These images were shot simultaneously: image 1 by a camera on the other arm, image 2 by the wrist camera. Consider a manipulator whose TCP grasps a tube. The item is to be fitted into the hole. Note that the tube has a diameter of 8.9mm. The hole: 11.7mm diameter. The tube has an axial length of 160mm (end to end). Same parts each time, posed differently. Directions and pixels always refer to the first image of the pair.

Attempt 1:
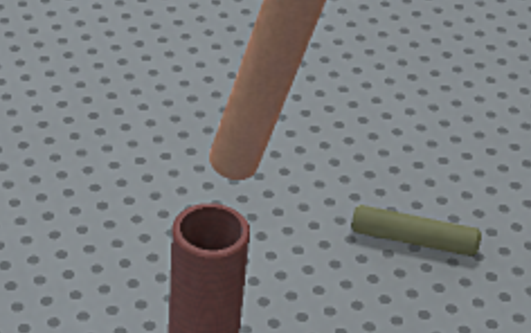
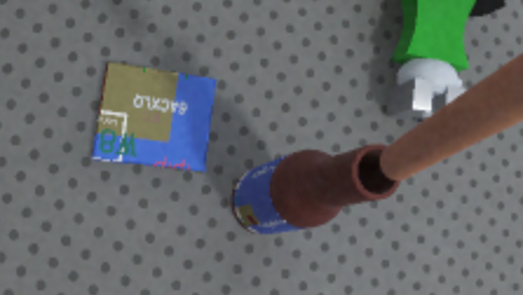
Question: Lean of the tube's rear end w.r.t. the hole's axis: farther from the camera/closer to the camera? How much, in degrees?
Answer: 9° closer
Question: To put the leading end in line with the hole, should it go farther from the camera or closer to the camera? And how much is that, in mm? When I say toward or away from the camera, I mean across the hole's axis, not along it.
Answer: 2.3 mm farther
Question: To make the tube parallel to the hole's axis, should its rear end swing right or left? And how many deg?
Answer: 10° left
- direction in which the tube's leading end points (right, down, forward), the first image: [-0.19, 0.52, 0.83]

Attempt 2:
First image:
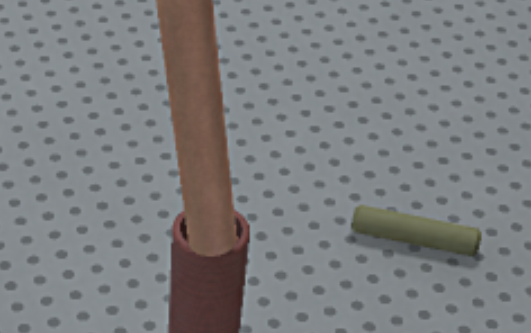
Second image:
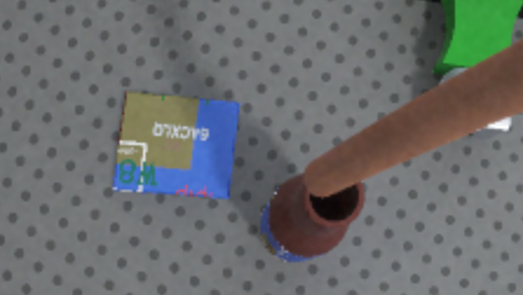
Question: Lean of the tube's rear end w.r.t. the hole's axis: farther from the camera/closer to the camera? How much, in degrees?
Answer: 4° farther
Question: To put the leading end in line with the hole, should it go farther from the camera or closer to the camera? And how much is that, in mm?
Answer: 5.1 mm farther
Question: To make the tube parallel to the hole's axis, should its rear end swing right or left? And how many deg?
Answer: 8° right
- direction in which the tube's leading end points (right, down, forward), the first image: [0.12, 0.72, 0.68]

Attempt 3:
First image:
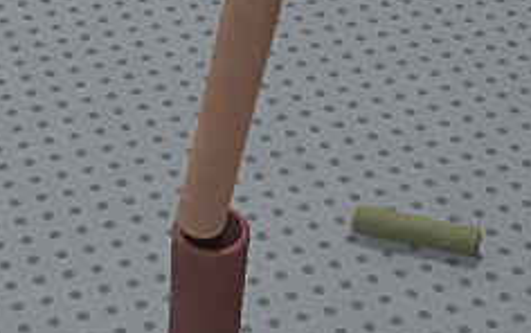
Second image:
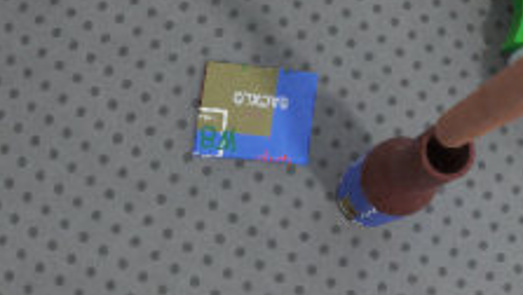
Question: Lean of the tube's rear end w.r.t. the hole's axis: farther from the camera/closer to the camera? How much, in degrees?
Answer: 1° closer
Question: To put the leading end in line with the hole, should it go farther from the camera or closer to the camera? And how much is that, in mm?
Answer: 3.8 mm farther
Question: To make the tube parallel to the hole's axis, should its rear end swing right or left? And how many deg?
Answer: 7° left
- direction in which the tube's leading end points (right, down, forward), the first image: [-0.15, 0.65, 0.75]

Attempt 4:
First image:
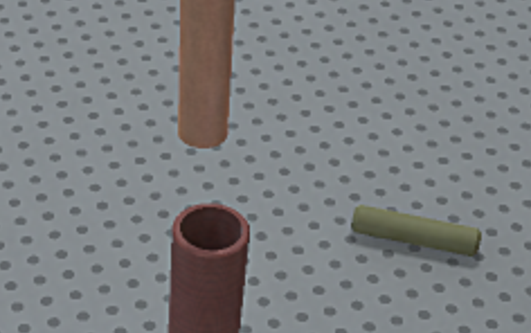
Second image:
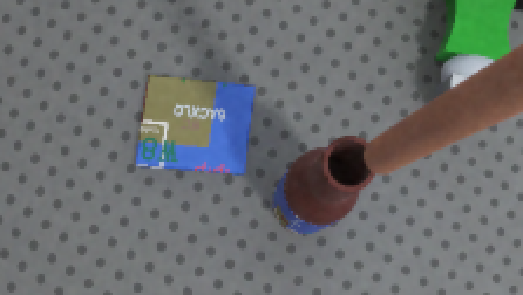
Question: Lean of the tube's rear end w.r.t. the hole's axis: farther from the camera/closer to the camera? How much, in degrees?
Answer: 2° farther
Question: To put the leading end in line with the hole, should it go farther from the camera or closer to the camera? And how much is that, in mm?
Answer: 3.2 mm closer
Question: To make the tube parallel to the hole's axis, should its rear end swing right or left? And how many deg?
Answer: 1° right
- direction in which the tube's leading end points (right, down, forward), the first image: [-0.01, 0.69, 0.72]
